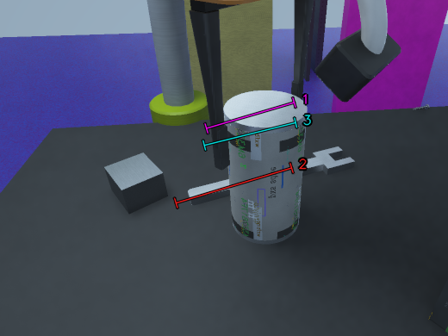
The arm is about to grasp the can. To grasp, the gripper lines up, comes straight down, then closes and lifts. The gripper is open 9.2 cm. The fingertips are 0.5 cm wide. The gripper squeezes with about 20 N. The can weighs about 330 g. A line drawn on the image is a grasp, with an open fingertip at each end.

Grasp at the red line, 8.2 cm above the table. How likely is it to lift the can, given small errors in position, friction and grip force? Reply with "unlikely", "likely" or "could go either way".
unlikely
